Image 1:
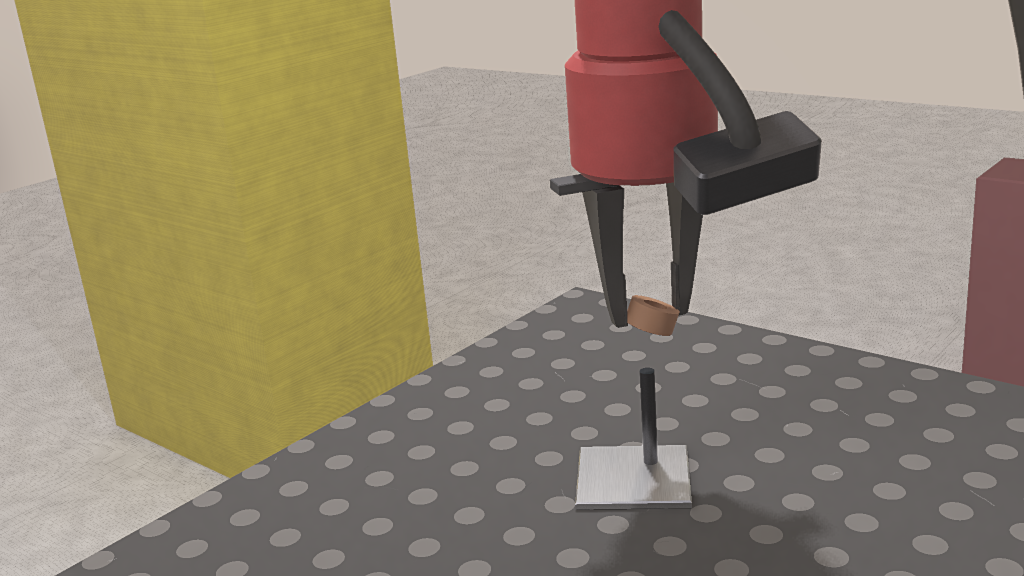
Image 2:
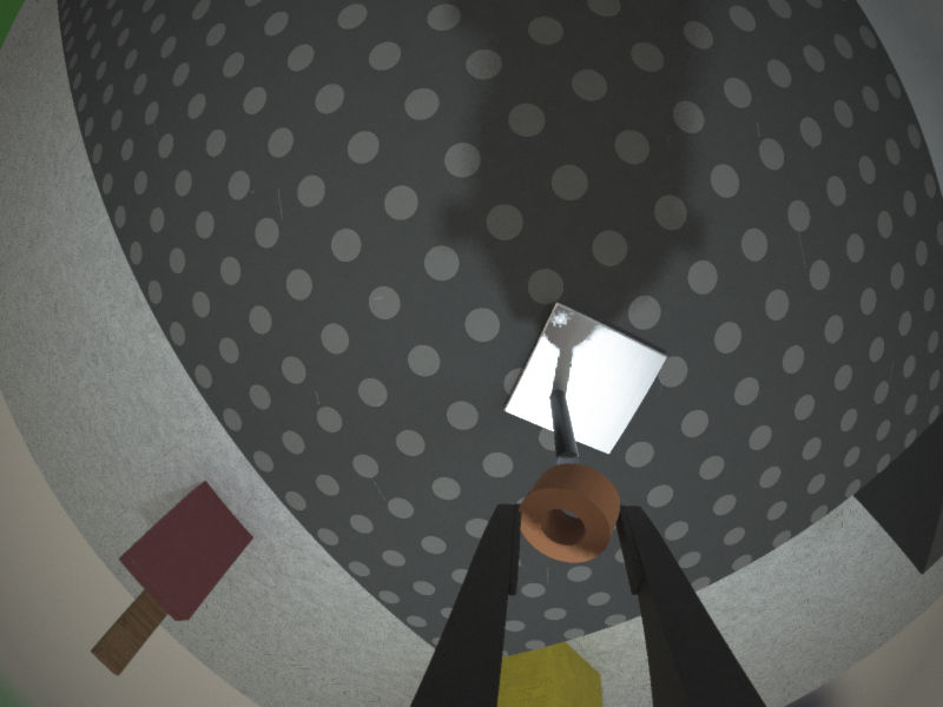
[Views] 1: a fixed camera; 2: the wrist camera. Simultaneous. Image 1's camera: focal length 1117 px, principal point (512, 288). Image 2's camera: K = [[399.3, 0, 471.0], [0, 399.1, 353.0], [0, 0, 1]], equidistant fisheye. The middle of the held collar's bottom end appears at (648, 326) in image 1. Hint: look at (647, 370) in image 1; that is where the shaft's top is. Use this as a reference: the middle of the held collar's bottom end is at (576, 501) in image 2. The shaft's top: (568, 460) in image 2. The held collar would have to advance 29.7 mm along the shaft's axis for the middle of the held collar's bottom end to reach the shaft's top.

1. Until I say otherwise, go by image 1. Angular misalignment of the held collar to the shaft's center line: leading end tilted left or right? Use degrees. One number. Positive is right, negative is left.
-20.4
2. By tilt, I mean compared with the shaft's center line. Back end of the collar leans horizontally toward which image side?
Right
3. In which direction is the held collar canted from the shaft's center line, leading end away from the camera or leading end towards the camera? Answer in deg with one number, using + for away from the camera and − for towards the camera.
-10.0
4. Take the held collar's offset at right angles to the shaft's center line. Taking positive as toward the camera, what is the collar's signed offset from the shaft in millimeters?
+4 mm
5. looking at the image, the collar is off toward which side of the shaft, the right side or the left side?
the right side
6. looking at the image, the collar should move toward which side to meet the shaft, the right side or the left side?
the left side
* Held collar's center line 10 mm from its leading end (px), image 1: (653, 310)
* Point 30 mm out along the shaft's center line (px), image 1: (645, 323)
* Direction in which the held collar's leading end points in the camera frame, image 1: [-0.29, 0.93, 0.23]
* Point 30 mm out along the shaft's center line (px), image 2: (575, 511)
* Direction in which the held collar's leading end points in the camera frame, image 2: [0.50, -0.28, 0.82]
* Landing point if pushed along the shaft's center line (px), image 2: (568, 452)
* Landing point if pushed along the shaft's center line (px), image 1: (649, 373)
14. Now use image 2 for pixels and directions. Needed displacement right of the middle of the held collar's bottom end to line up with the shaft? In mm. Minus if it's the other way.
-1
